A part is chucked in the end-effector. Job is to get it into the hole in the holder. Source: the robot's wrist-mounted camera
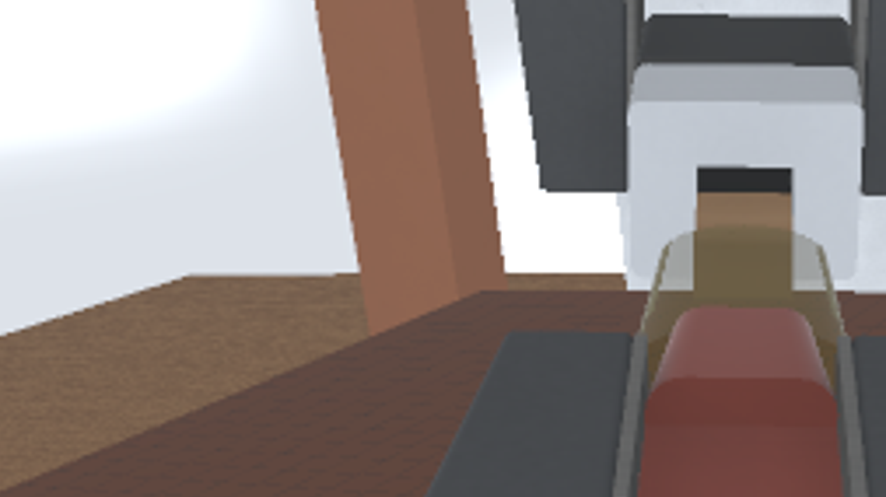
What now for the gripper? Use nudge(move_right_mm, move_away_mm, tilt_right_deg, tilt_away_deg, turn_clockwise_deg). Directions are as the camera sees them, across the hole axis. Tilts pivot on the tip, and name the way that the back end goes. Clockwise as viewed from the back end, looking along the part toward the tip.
nudge(0.0, 0.2, 0, 0, 0)
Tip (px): (743, 213)
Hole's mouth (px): (744, 193)
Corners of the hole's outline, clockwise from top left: (696, 166), (793, 167), (792, 219), (696, 218)
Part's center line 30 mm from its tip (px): (741, 413)
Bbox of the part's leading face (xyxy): [703, 192, 784, 234]
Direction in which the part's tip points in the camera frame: [0.01, -0.49, 0.87]
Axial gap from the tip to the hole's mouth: 4.4 mm
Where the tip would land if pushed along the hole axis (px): (744, 190)
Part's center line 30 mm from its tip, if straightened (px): (741, 413)
